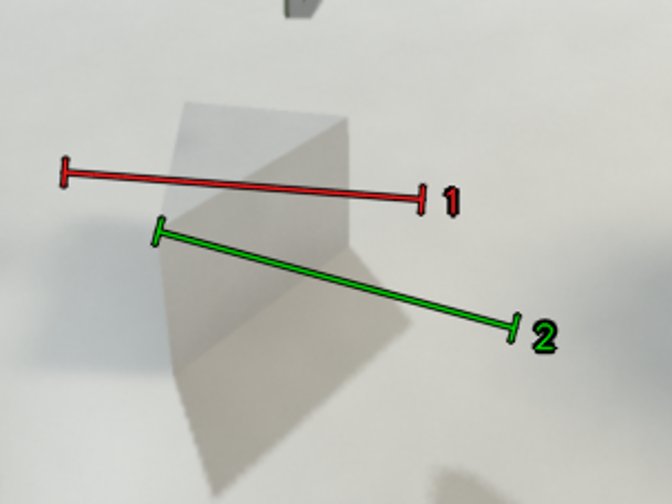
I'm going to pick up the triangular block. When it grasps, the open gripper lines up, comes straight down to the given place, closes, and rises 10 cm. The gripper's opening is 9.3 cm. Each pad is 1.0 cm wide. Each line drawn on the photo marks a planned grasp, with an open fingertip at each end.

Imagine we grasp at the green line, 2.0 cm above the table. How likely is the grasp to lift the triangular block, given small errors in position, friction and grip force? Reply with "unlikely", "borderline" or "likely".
likely
